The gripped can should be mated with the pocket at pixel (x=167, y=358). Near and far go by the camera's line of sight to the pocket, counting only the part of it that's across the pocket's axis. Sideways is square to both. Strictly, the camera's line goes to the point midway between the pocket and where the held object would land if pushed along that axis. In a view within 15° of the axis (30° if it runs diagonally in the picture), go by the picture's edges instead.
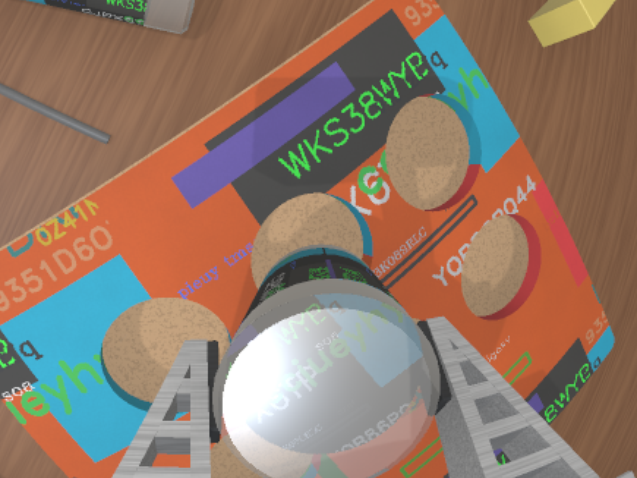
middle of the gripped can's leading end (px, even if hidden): (318, 301)
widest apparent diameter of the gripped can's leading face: 107 px
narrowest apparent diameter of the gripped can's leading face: 99 px
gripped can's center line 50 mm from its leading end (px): (322, 348)
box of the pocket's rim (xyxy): [100, 297, 233, 414]
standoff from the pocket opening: 0.7 cm
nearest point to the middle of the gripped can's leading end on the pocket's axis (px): (169, 366)
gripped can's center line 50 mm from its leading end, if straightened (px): (392, 352)
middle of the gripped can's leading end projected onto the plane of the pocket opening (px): (310, 296)
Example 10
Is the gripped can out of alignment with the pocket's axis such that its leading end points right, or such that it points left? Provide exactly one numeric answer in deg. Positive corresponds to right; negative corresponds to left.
14
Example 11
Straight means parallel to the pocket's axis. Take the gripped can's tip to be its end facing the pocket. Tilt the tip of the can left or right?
Left
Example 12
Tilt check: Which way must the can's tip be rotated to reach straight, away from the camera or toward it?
The tip must be rotated 12° toward the camera.
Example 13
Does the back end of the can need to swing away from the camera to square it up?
Yes
